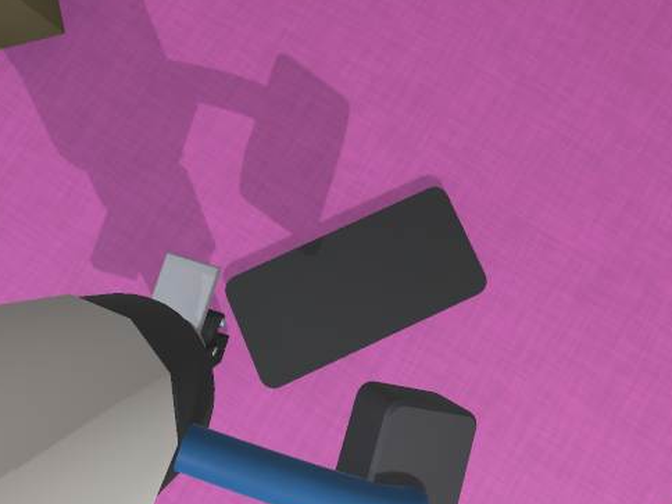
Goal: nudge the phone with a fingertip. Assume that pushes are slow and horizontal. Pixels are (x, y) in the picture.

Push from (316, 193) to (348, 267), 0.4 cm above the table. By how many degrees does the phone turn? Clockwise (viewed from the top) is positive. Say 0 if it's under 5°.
0
